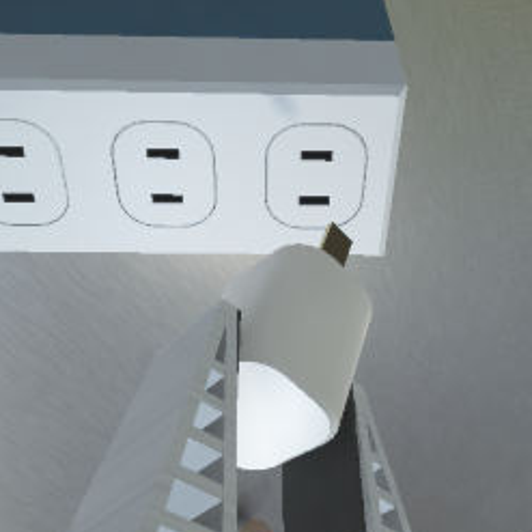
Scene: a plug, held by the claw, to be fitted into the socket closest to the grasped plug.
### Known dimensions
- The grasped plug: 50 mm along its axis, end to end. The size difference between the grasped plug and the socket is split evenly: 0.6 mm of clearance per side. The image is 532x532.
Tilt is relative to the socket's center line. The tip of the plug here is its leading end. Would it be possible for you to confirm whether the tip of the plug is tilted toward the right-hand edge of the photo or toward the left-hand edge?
It is tilted toward the right-hand edge.

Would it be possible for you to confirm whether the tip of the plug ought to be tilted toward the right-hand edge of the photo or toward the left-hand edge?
It ought to be tilted toward the left-hand edge.

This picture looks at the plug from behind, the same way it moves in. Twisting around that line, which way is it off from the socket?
Clockwise.

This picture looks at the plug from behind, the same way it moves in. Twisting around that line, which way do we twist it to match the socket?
Counterclockwise.

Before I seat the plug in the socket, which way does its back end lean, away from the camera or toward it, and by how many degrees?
Toward the camera, by 3 degrees.
